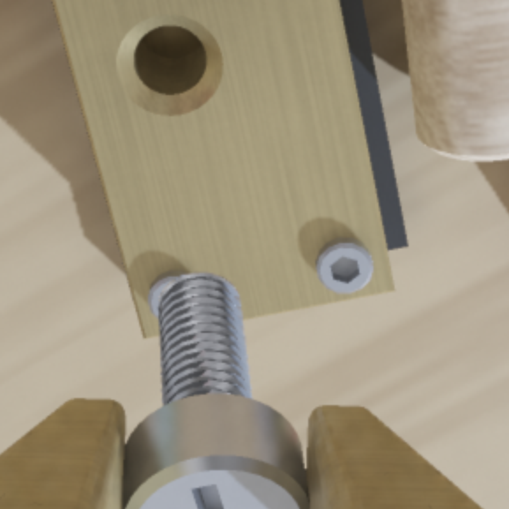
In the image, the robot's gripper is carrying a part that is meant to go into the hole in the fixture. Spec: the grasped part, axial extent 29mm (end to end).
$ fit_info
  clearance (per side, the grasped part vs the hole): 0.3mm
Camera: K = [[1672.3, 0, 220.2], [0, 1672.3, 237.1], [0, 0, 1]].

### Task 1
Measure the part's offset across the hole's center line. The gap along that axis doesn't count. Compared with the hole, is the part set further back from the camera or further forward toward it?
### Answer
Further back

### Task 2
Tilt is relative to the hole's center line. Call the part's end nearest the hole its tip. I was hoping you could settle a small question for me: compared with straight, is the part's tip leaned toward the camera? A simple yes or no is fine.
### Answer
Yes

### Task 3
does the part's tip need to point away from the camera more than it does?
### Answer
yes

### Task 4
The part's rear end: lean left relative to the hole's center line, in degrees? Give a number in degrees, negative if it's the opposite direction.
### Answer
-4
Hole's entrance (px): [169, 65]
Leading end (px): [199, 303]
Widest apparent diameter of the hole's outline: 74 px
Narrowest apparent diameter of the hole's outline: 70 px
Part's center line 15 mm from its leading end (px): [208, 411]
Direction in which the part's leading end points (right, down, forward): [-0.06, -0.59, 0.80]
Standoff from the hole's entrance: 45.1 mm
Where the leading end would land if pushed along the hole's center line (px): [203, 125]
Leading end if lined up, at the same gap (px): [156, 231]
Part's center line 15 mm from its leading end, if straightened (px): [197, 384]
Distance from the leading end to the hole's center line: 8.3 mm
